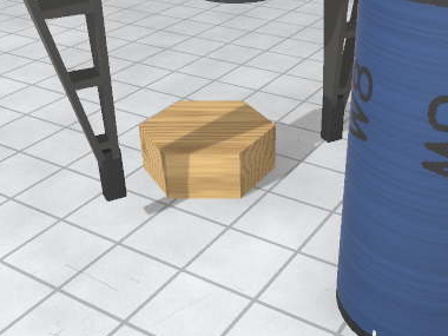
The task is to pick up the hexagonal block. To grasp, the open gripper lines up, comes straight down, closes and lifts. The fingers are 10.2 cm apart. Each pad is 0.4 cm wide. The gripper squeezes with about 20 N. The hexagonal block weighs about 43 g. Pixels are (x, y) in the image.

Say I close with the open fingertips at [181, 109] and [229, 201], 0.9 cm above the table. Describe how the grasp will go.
It's held firmly, and lifts cleanly.
